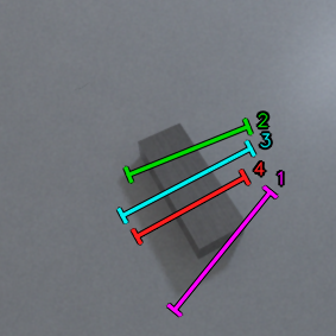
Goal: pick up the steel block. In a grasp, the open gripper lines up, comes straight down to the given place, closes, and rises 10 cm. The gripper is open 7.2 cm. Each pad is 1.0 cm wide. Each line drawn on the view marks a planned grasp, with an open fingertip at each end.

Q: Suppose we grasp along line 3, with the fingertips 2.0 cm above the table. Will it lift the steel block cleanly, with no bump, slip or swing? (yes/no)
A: no
